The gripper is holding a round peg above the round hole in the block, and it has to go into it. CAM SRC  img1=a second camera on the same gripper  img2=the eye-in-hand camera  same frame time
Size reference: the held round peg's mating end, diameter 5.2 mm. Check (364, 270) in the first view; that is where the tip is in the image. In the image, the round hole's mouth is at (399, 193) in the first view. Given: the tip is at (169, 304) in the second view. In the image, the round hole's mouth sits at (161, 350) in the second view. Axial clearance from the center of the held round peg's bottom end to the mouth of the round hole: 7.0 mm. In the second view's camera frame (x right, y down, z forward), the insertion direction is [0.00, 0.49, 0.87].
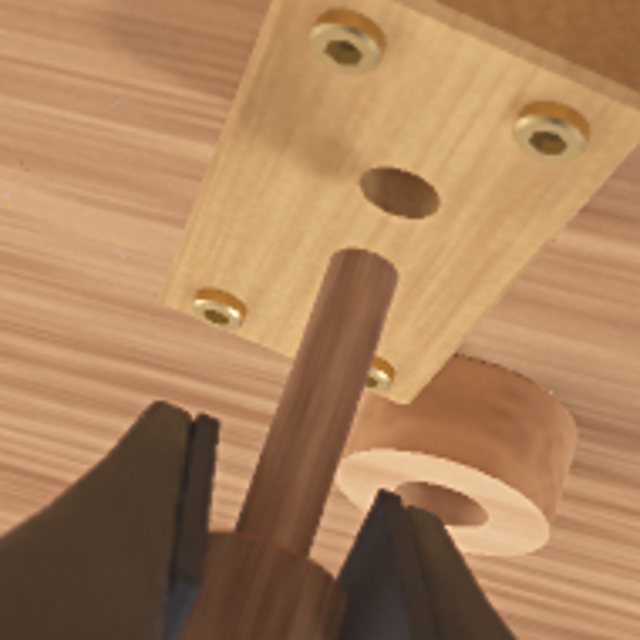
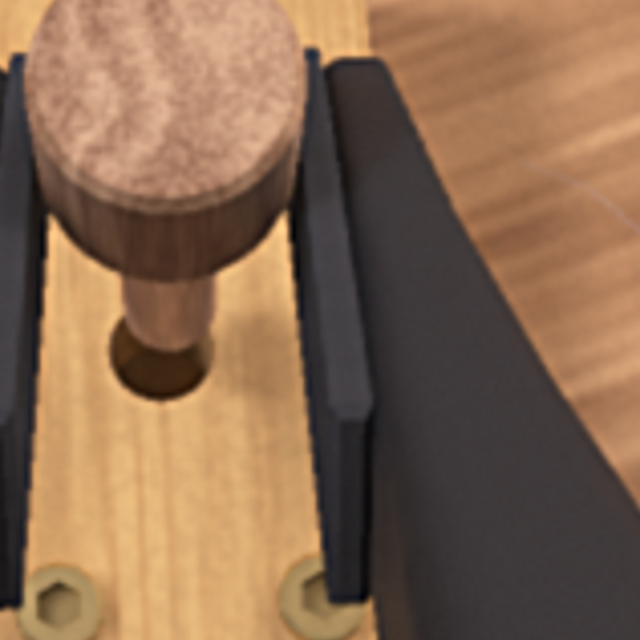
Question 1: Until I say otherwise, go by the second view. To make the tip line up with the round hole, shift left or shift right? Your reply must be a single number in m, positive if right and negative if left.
-0.0005

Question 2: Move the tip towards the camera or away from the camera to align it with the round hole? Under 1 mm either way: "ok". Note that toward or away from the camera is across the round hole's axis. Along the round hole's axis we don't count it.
ok

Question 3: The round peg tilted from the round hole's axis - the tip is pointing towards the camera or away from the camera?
Away

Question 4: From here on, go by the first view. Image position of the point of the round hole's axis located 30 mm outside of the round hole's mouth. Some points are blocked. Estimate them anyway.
(266, 558)

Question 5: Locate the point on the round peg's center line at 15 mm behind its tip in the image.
(304, 447)

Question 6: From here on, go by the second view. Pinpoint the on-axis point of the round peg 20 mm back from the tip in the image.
(167, 191)

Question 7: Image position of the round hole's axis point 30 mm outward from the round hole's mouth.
(161, 144)

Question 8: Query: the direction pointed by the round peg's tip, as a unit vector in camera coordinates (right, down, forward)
[0.01, 0.43, 0.90]

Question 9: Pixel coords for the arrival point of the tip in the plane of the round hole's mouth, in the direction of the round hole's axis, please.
(169, 344)

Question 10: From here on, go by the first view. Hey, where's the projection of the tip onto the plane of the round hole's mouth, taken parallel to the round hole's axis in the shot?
(392, 192)
